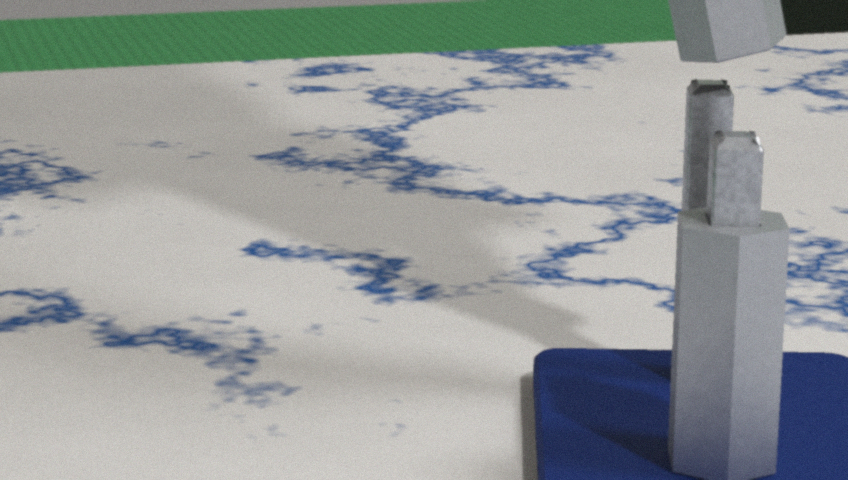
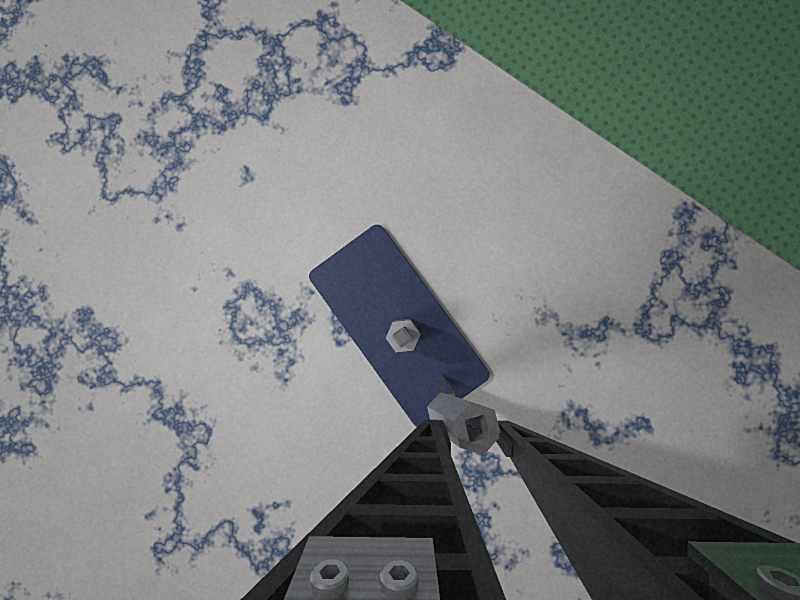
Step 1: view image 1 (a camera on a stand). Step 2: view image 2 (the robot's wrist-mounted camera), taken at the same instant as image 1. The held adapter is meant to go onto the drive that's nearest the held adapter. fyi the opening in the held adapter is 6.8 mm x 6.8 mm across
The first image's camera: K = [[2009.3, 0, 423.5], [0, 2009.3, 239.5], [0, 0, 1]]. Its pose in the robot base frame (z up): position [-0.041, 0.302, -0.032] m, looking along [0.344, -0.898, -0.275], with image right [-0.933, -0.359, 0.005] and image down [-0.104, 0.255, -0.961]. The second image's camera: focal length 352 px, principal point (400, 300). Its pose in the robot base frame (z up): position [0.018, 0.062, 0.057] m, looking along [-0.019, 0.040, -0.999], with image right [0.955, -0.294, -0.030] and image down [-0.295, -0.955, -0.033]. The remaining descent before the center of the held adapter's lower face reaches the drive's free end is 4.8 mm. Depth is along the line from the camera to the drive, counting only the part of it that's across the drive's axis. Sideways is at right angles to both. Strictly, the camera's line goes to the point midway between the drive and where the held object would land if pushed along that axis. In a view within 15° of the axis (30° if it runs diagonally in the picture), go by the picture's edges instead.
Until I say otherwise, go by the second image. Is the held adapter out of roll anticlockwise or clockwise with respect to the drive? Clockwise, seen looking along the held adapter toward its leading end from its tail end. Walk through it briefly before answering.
Across its leading end, its midline runs from (441, 393) to (449, 430)
Matched to the drive, that would run from (434, 396) to (456, 427)
So it's rolled about 24° clockwise
Answer: Clockwise

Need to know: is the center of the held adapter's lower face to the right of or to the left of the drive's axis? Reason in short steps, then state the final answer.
Leading end at (445, 411), drive at (450, 404)
Gap along the axis ≈ 4.8 mm
Pushed straight on, it lands at (444, 408)
Its miss has a component of 7.4 px to the left
Scale that way ≈ 2.44 px/mm
Offset = 7.4 / 2.44 = 3.0 mm
Answer: Left

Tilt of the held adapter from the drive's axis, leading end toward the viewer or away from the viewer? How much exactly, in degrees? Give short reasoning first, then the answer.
Leading end at (445, 411)
30 mm back along its center line: (472, 426)
If it were straight, that would be at (454, 439)
The difference has a component of 5.1 px toward the viewer
At about 3.25 px/mm, that's 5.1 / 3.25 = 1.6 mm
Its tail end leans asin(1.6 / 30) = 3° that way, so its leading end points away from the viewer
Answer: Away, 3 degrees

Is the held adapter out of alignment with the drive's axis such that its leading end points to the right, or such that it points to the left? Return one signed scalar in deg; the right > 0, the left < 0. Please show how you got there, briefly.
Leading end at (445, 411)
30 mm back along its center line: (472, 426)
If it were straight, that would be at (454, 439)
The difference has a component of 21.5 px to the right
At about 3.2 px/mm, that's 21.5 / 3.2 = 6.7 mm
Its tail end leans asin(6.7 / 30) = 13° that way, so its leading end points to the left
Answer: -13

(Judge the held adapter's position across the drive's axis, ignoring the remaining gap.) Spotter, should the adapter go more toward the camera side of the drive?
Yes

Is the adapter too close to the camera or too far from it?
Too far
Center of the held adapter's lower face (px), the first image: (733, 49)
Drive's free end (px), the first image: (710, 82)
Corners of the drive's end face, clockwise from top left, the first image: (690, 78), (726, 78), (730, 85), (694, 85)
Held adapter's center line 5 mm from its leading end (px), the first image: (727, 15)
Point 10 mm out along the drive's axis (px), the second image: (453, 411)
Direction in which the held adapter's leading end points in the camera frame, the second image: [-0.16, 0.16, 0.97]
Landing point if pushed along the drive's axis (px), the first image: (732, 82)
